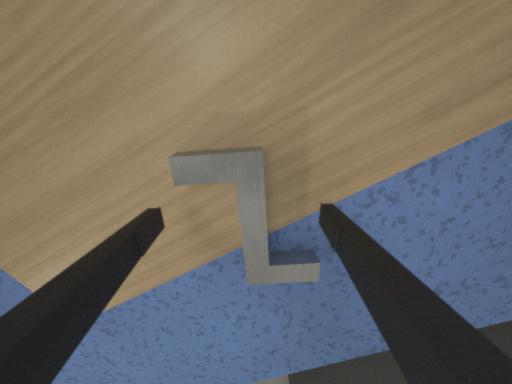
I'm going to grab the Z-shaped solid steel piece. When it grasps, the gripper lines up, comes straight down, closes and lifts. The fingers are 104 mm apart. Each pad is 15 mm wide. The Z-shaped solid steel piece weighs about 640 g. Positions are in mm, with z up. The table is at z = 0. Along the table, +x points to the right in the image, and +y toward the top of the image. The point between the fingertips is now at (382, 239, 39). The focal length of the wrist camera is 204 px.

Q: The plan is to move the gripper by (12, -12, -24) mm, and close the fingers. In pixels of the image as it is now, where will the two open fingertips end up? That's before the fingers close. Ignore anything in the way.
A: (193, 215) and (323, 212)

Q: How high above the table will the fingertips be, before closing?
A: 14 mm

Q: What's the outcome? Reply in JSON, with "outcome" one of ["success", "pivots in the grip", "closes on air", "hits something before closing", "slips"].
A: {"outcome": "success"}

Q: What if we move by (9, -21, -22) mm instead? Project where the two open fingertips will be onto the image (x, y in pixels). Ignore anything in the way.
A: (189, 225) and (318, 222)

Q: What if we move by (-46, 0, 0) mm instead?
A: (92, 217) and (249, 213)
